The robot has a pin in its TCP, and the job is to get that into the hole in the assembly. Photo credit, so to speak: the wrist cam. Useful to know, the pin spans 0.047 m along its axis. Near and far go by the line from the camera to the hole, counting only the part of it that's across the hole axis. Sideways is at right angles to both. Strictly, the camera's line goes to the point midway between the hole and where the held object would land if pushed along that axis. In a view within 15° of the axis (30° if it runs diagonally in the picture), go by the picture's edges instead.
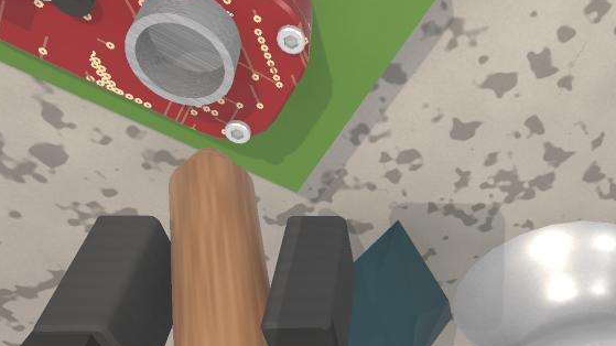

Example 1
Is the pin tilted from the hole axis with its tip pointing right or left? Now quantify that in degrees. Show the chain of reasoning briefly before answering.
Tip at (209, 159)
30 mm back along its center line: (223, 301)
If it were straight, that would be at (173, 303)
The difference has a component of 47.3 px right
At about 8.48 px/mm, that's 47.3 / 8.48 = 5.6 mm
Its rear end leans asin(5.6 / 30) = 11° that way, so its tip points left
=> 11 degrees left
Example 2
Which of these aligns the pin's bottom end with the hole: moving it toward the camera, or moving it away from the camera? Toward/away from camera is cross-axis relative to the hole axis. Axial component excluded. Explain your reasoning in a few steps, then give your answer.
Tip at (209, 159), hole at (181, 62)
Gap along the axis ≈ 20.8 mm
Pushed straight in, it lands at (227, 89)
Its miss has a component of 7.2 px away from the camera
Scale that way ≈ 4.69 px/mm
Offset = 7.2 / 4.69 = 1.5 mm
=> Toward
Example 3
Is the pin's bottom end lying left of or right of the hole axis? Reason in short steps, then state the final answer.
Tip at (209, 159), hole at (181, 62)
Gap along the axis ≈ 20.8 mm
Pushed straight in, it lands at (227, 89)
Its miss has a component of 52.5 px right
Scale that way ≈ 6.42 px/mm
Offset = 52.5 / 6.42 = 8.2 mm
=> Right
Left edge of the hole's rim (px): (135, 43)
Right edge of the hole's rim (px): (223, 80)
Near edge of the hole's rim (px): (190, 28)
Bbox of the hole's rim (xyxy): [135, 22, 224, 98]
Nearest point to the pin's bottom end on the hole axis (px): (155, 131)
